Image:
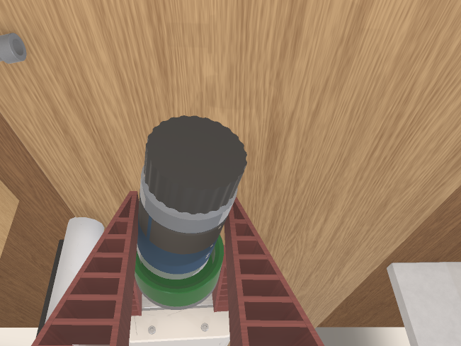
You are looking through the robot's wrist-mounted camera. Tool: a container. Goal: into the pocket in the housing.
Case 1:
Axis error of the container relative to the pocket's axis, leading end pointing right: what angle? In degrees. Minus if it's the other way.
-7
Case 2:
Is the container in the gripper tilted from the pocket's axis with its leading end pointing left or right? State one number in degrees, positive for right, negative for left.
-7
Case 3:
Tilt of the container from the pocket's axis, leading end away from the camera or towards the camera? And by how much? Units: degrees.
towards, 1°
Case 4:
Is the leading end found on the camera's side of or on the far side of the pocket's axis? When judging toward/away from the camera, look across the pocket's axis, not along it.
camera's side
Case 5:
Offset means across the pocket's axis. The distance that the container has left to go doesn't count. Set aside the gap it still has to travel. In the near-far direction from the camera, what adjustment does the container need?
Move it farther from the camera.
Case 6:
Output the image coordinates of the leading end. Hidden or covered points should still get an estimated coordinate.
(173, 246)
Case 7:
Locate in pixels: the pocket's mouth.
(177, 247)
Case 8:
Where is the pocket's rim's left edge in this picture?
(138, 248)
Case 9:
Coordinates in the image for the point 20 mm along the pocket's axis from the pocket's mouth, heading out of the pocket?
(176, 227)
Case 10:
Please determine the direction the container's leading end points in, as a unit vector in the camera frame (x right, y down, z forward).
[-0.15, 0.59, 0.79]
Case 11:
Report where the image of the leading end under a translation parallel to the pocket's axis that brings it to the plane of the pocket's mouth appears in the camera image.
(173, 263)
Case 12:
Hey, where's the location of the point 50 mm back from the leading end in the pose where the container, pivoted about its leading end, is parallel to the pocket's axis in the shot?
(171, 174)
